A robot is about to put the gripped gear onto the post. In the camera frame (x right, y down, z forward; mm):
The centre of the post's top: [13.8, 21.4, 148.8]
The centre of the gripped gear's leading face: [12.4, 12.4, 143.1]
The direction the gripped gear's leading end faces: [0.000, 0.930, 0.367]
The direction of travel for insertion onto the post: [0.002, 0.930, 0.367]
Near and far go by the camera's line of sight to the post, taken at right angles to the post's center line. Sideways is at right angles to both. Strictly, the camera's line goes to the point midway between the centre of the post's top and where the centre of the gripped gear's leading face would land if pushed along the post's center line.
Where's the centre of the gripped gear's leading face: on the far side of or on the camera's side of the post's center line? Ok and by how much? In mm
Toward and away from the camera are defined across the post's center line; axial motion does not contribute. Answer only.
camera's side, 2.1 mm
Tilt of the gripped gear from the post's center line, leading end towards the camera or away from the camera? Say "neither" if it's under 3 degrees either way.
neither
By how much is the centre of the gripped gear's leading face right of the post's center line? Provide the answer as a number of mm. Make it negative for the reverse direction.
-1.2
